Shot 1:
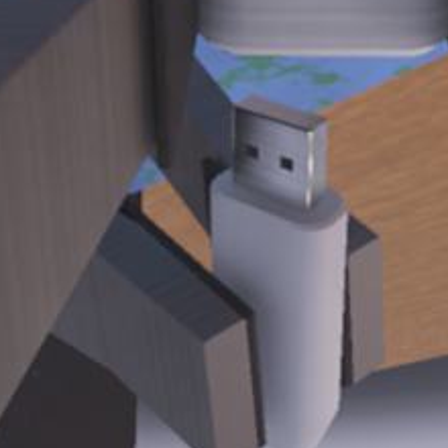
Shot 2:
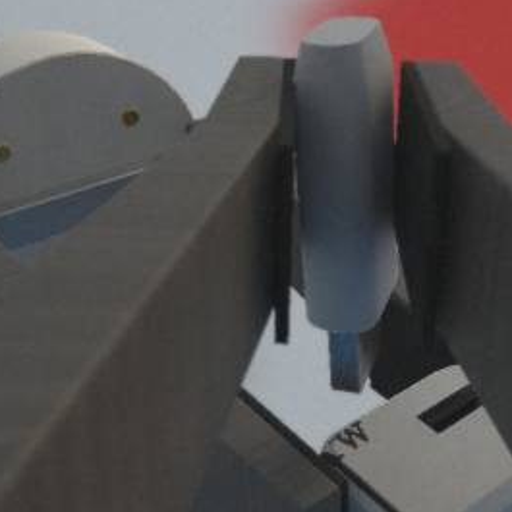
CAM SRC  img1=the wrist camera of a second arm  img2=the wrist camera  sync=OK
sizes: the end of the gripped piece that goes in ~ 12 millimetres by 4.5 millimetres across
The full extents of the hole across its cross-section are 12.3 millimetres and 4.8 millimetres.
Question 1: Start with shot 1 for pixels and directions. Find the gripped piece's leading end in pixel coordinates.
(279, 111)
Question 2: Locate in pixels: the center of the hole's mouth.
(359, 31)
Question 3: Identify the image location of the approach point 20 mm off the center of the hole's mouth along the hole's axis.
(353, 156)
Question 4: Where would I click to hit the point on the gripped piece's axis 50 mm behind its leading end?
(274, 416)
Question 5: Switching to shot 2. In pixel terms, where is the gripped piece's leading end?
(356, 368)
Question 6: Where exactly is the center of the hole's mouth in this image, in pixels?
(455, 407)
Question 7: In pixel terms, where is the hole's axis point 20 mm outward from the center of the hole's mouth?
(460, 293)
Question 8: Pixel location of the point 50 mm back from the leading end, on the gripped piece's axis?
(342, 40)
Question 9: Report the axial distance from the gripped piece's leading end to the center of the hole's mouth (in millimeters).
6.8 mm
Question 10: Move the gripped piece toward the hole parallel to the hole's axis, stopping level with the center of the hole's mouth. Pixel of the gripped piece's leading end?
(357, 404)
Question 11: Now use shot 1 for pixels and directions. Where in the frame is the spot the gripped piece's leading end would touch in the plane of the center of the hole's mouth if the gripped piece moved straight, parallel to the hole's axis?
(280, 64)
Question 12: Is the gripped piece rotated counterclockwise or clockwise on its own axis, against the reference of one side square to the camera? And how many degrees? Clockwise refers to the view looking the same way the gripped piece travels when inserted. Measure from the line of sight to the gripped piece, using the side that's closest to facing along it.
counterclockwise, 33°
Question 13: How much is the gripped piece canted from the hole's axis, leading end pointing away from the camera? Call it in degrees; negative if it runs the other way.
2
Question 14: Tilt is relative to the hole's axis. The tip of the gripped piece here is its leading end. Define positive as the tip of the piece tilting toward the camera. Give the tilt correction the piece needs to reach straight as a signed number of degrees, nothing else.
2
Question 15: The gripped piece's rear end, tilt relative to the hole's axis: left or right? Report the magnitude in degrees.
0°
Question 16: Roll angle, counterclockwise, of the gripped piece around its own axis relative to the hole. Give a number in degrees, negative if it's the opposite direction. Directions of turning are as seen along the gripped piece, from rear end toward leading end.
33
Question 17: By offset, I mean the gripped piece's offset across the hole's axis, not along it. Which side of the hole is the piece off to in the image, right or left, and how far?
Left, 10.2 mm
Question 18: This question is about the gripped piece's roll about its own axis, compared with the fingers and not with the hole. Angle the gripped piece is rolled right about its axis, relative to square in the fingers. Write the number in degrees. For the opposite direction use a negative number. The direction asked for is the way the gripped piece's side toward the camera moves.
19
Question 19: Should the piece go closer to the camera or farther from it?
Farther
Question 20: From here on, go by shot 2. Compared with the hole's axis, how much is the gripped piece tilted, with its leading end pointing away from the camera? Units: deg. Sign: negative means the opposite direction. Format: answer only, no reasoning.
-2
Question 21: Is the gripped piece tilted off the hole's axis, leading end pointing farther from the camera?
no
